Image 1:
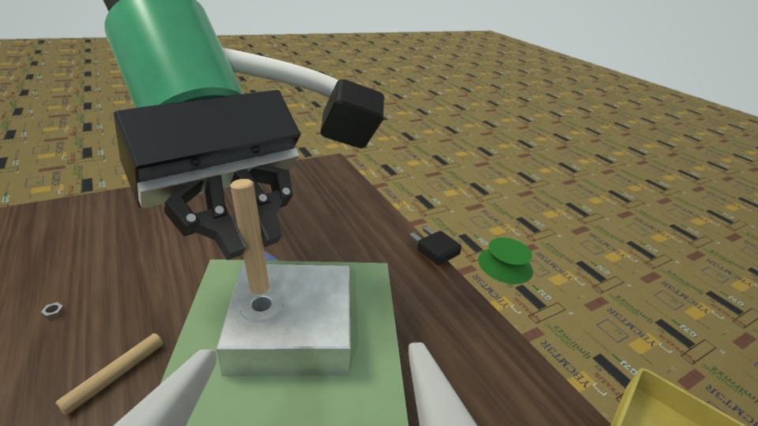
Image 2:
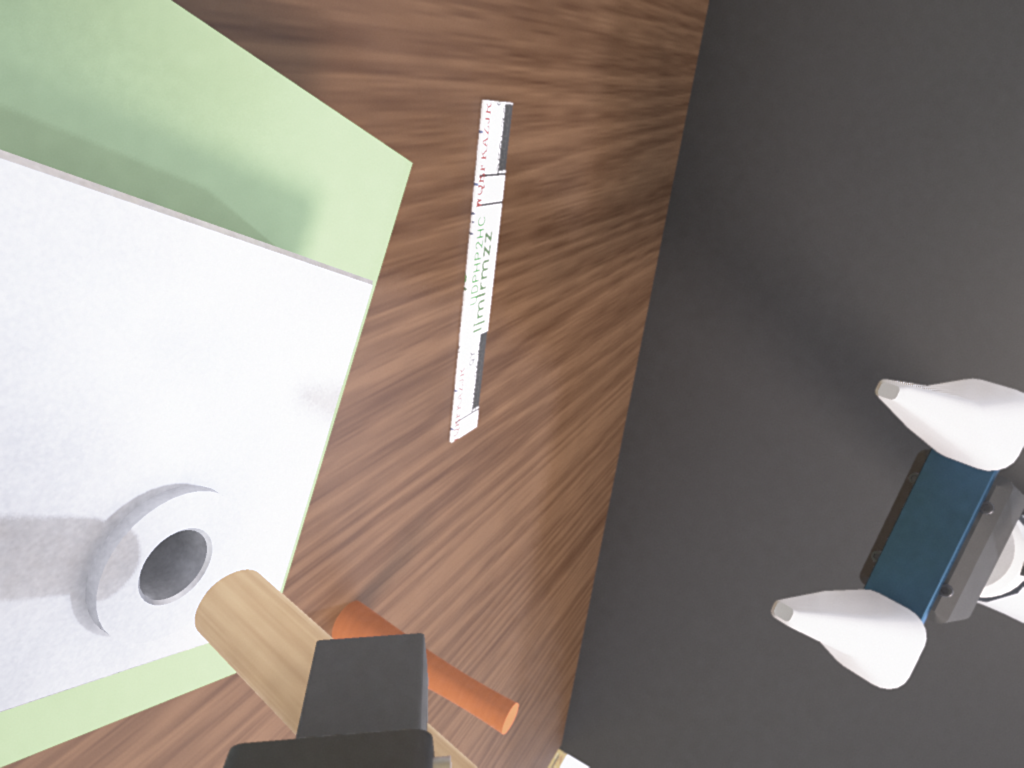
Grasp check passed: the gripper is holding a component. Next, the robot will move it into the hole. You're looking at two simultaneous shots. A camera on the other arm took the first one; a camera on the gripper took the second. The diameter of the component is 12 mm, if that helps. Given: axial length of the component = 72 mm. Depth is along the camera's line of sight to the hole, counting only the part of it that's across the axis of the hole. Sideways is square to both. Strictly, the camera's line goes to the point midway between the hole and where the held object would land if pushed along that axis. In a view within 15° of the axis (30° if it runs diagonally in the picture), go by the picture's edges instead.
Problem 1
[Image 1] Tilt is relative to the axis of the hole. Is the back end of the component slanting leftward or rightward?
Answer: It slants leftward.
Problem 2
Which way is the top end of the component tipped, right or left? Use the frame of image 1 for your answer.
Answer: It's tipped left.
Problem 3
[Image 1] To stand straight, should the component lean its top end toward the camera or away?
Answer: toward
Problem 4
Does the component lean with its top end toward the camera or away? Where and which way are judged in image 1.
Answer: away
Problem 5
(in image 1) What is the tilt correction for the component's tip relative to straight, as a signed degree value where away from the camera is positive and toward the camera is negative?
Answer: +8°
